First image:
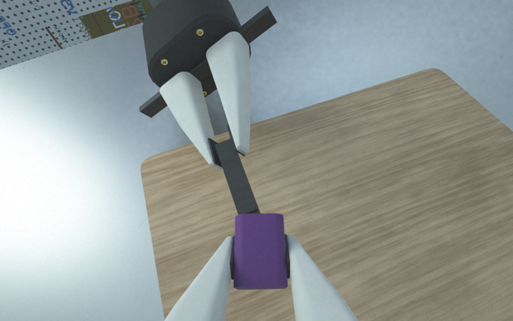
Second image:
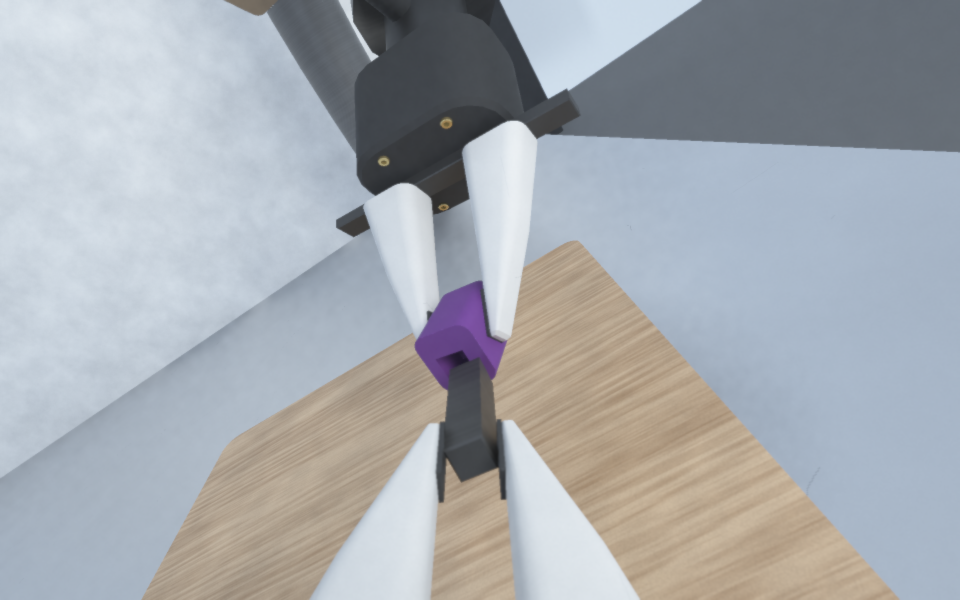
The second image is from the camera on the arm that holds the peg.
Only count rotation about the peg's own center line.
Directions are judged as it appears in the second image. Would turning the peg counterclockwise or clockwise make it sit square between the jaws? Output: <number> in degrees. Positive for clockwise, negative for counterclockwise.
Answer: 23
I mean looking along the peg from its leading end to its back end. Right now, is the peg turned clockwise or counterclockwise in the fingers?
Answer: clockwise
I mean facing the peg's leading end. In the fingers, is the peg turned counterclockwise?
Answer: no
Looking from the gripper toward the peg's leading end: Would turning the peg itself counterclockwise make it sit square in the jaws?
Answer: no
